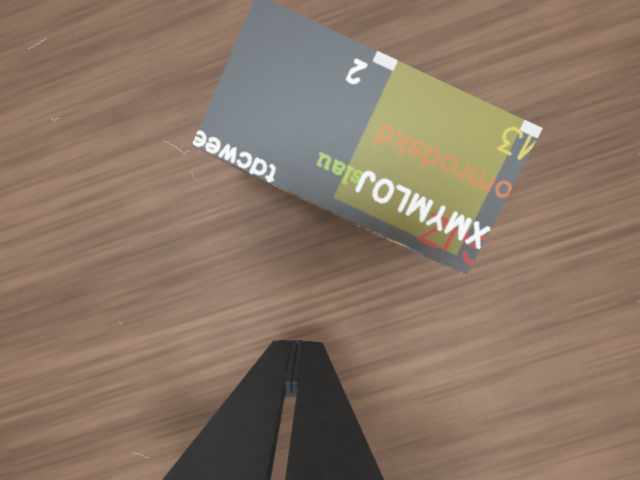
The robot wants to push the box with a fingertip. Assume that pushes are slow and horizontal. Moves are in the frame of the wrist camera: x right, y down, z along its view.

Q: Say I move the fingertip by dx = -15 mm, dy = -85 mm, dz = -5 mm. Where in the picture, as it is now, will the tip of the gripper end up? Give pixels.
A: [250, 87]

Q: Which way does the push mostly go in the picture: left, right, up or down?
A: up

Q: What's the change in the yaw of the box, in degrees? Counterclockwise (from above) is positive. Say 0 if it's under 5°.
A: -33

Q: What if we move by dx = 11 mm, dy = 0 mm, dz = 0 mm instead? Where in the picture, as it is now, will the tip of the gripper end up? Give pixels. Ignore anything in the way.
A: [331, 346]
